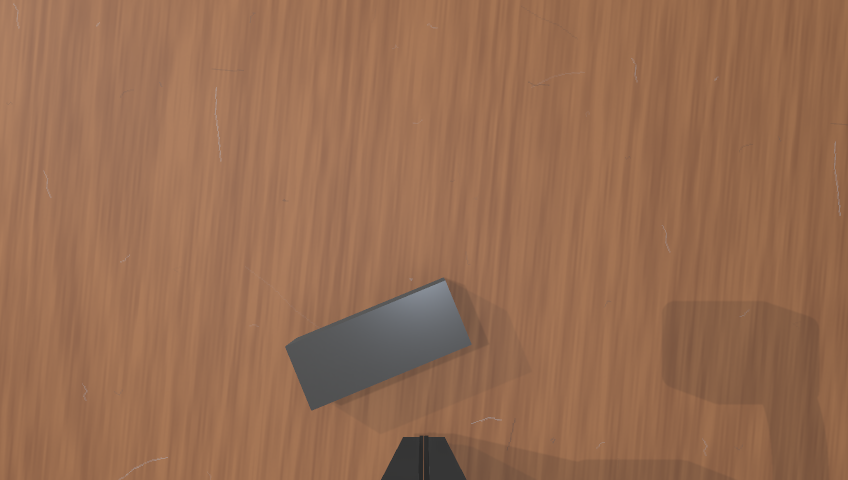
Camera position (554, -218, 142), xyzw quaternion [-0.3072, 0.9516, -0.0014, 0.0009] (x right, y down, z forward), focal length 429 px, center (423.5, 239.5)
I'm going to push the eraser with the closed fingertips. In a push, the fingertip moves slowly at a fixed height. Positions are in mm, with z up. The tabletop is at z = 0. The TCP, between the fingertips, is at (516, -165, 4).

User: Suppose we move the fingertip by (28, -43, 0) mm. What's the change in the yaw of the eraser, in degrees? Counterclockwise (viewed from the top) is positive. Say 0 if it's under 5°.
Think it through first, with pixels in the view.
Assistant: The push goes from (423, 444) to (433, 285).
In the view, it goes mostly up.
The center of mass is at (380, 341).
The push's line passes right of the center of mass.
Pushing up, right of the center of mass, turns it counterclockwise.
Answer: 42

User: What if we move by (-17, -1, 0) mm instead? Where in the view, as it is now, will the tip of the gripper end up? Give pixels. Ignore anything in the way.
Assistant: (467, 474)

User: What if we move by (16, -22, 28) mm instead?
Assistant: (421, 390)

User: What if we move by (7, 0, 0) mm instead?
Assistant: (406, 432)

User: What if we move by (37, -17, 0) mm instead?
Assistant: (360, 335)
